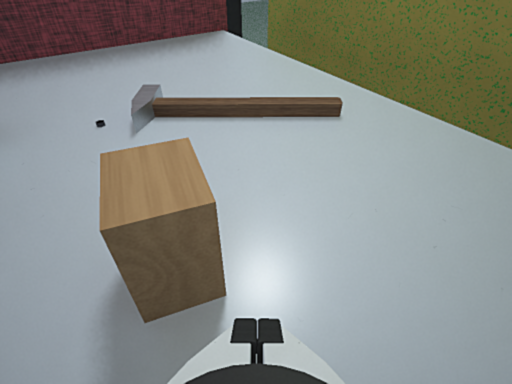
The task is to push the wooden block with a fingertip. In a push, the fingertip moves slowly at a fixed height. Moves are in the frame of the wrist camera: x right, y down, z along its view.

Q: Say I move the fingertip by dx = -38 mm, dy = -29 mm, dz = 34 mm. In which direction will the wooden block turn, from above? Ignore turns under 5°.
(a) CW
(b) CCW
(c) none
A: c

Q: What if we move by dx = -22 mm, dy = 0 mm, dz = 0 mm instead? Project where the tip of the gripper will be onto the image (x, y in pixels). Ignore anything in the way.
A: [209, 339]

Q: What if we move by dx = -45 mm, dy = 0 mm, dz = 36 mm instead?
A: [179, 309]
